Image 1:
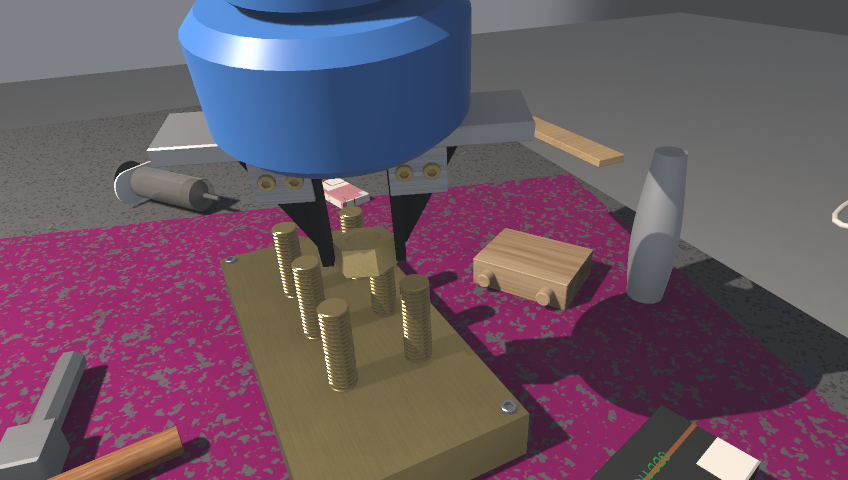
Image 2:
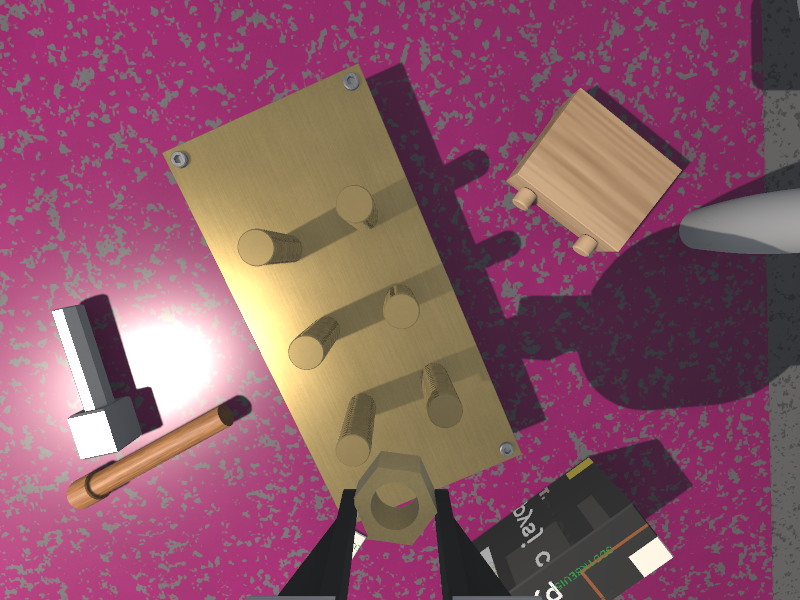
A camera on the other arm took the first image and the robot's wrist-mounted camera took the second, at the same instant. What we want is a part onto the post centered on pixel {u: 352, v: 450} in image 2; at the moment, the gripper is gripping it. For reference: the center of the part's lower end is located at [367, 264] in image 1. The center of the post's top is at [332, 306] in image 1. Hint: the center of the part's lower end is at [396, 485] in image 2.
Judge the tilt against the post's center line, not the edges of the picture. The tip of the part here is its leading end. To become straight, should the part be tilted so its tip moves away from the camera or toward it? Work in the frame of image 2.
It should be tilted so its tip moves toward the camera.
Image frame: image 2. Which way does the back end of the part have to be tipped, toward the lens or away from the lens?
Away from the lens
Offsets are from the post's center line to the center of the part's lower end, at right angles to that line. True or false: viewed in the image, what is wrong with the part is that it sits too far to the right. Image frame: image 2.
True
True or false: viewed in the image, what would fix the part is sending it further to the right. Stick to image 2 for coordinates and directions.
False
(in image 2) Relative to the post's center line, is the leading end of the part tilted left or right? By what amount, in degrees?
right, 4 degrees
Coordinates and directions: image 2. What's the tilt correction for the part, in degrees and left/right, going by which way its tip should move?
4° left
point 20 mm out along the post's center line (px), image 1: [325, 260]
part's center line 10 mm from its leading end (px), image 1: [363, 238]
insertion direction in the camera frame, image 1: [0.04, 0.87, 0.49]
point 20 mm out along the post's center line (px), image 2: [345, 487]
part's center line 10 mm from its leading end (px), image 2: [394, 505]
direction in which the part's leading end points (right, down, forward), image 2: [0.05, -0.03, 1.00]
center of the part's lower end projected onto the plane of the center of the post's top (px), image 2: [396, 453]
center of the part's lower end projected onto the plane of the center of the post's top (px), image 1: [371, 305]
